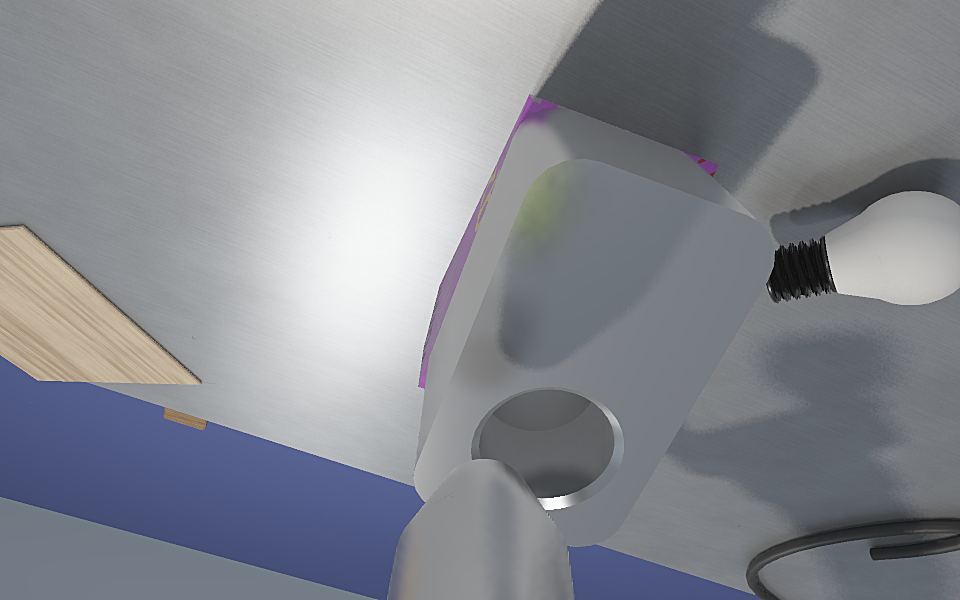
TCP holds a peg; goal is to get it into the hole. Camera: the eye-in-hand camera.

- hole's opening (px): (547, 451)
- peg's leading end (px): (484, 493)
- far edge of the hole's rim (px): (550, 503)
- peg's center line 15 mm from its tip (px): (482, 546)
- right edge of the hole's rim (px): (615, 446)
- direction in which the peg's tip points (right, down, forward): [0.03, -0.41, 0.91]
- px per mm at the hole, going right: 4.1
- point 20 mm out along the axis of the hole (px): (555, 509)
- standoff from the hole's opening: 2.56 cm
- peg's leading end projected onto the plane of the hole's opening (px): (483, 420)
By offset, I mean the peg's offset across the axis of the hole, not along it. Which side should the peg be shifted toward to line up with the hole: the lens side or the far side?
the far side
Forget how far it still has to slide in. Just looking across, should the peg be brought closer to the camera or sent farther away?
farther away
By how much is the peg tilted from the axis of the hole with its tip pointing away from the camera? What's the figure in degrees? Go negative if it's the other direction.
+2.2
